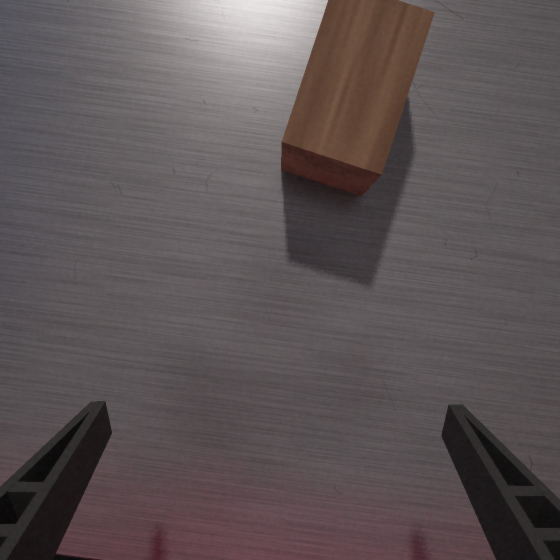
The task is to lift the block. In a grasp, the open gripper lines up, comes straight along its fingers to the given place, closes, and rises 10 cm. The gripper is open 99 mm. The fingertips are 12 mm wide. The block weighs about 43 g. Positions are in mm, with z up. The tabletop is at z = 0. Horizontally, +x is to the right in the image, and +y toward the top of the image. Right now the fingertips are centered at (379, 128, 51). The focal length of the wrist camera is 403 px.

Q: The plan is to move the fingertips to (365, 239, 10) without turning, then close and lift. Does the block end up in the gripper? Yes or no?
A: No
